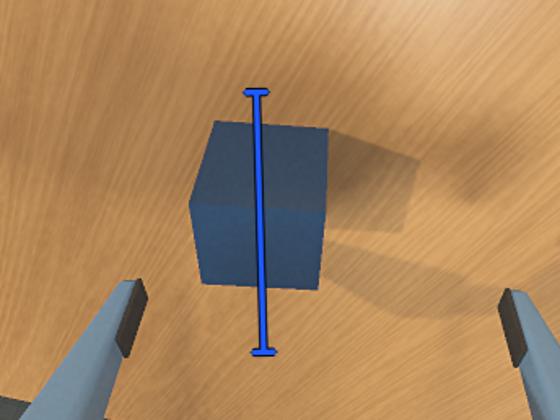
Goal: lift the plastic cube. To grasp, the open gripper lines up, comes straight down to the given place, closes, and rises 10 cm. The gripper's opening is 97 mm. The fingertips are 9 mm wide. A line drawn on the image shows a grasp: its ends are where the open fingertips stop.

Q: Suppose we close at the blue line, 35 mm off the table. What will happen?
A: The fingers miss it, and close on air.
